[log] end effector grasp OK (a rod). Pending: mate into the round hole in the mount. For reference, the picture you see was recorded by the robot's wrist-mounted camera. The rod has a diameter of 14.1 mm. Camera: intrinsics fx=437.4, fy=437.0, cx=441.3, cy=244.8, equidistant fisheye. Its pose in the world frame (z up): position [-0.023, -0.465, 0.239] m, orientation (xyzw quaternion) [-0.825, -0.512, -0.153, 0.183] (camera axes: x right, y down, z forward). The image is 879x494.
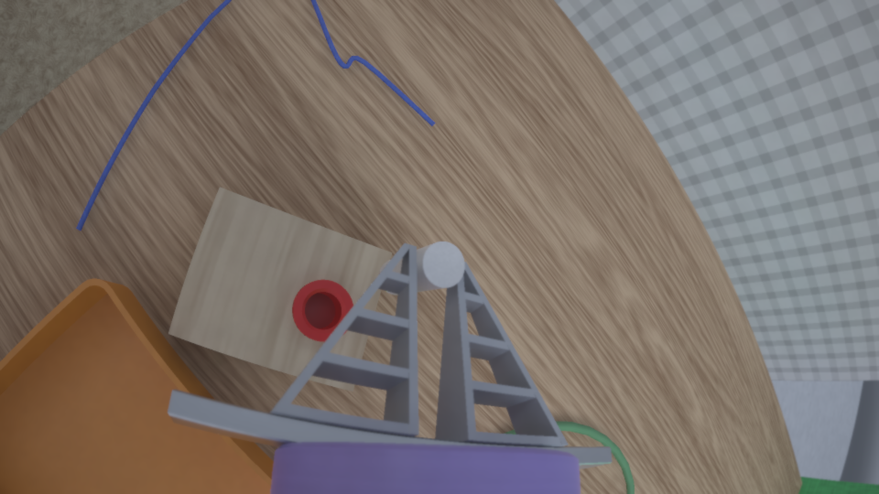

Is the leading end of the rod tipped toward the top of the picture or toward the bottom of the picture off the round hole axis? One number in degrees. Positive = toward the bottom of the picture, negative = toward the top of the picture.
1
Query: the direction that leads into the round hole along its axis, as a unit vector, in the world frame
[0.00, 0.00, -1.00]
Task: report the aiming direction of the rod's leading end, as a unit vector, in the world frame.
[0.01, 0.00, -1.00]
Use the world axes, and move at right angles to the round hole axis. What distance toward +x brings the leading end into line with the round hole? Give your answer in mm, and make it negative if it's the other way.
0.2
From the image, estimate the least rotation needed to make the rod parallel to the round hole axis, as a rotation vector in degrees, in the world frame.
[0, 1, 0]
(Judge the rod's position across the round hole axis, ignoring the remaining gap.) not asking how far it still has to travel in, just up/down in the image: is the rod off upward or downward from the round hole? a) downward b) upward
b
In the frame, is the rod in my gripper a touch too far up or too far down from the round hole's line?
up
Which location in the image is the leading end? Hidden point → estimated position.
(396, 277)
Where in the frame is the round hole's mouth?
(324, 310)
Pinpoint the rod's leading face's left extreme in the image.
(378, 276)
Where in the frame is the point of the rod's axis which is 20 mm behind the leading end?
(416, 271)
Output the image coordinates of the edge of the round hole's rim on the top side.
(324, 291)
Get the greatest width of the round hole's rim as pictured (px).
38
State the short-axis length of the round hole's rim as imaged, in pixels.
37
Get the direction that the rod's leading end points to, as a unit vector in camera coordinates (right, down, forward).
[-0.44, 0.16, 0.89]
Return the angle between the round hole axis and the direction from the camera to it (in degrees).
11
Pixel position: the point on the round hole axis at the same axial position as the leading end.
(333, 310)
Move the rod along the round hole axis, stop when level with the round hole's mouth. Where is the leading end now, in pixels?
(381, 280)
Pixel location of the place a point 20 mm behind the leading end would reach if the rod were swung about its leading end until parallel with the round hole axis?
(416, 272)
